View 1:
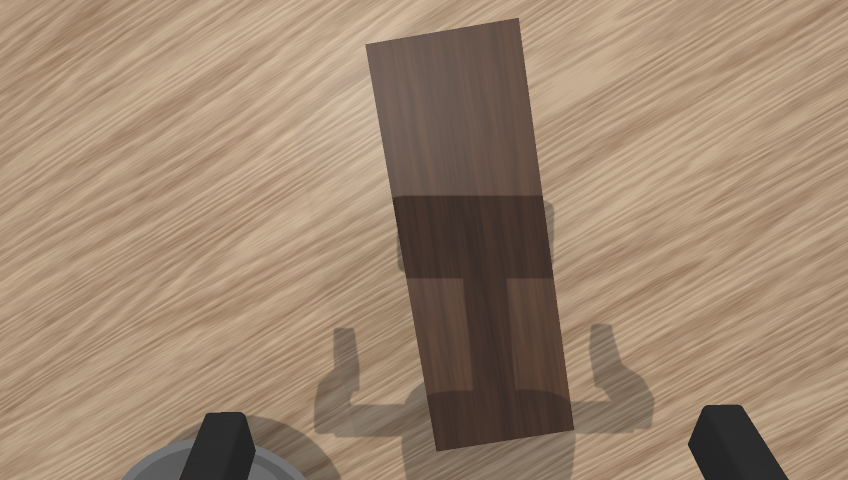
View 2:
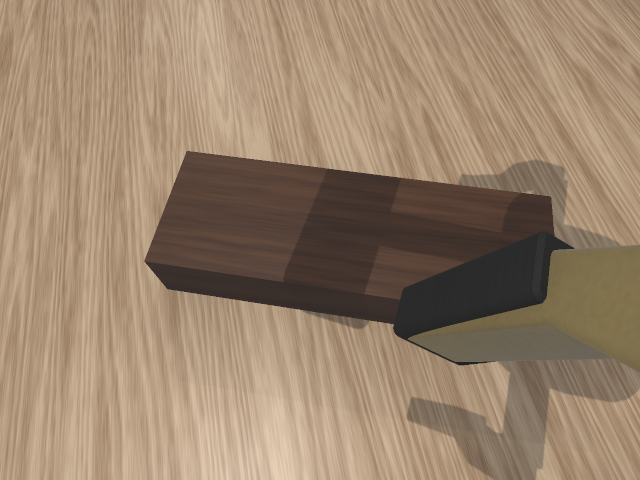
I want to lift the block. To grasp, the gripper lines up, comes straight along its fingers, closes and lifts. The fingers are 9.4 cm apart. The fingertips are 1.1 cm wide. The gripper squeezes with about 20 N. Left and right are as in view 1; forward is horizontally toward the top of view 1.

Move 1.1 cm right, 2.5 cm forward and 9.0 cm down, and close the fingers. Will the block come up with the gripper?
Yes.

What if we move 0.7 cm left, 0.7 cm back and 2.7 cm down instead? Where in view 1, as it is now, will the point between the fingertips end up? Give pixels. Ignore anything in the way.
[437, 402]

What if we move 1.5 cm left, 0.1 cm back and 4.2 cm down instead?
[407, 360]
